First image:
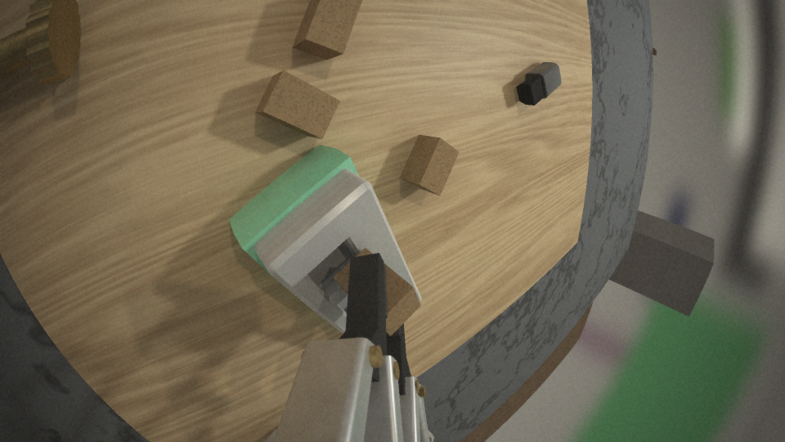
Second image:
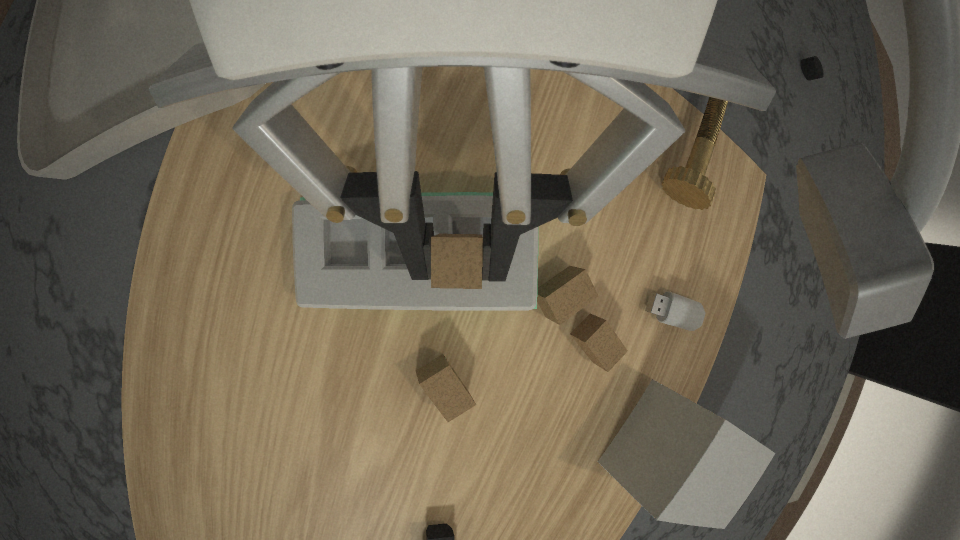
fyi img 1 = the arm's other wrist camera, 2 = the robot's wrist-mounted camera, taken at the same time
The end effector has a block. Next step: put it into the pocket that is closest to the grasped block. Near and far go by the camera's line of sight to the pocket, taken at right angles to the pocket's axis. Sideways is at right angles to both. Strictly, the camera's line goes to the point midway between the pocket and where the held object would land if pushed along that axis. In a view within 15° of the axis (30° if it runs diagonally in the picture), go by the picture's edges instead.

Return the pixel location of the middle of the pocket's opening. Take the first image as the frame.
(338, 271)
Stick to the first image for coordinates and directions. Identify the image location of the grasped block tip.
(356, 272)
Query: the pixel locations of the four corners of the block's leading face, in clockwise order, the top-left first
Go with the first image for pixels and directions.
(333, 277), (365, 247), (377, 268), (348, 295)
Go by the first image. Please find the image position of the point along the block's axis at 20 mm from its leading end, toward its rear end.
(395, 308)
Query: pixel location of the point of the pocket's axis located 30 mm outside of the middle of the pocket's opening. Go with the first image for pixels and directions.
(399, 331)
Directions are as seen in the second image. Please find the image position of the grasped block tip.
(460, 255)
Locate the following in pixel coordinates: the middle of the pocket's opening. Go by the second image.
(476, 241)
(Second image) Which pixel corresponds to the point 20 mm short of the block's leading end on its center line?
(456, 262)
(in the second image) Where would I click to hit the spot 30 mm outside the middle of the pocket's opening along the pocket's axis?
(476, 247)
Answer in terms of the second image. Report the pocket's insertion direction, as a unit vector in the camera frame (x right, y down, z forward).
[-0.02, -0.12, 0.99]
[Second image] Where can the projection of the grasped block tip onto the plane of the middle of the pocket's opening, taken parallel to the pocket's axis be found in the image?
(460, 254)
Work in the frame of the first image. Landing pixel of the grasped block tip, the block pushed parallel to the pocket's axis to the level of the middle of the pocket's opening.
(354, 270)
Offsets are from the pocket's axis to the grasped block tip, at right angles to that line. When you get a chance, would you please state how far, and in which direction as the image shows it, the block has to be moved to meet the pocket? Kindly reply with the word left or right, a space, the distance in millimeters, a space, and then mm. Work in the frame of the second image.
right 5.4 mm
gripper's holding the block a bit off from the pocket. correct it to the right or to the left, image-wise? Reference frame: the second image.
to the right
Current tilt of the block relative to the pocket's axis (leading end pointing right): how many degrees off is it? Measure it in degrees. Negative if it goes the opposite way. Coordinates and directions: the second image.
+1
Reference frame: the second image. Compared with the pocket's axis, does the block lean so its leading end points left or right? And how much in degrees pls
right, 1°
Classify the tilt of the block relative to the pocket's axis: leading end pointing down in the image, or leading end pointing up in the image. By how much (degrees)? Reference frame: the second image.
up, 1°
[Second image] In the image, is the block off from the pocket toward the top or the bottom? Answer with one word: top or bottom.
bottom
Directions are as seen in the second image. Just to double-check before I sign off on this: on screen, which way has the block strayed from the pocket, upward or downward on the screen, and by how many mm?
Downward, 4.5 mm
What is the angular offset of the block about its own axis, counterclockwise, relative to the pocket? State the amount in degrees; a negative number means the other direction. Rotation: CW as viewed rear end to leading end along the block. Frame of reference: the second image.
-1
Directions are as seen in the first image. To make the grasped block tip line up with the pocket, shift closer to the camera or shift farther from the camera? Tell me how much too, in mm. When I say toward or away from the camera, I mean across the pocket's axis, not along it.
closer, 5.7 mm
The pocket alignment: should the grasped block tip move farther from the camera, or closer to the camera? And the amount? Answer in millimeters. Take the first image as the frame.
closer, 5.7 mm
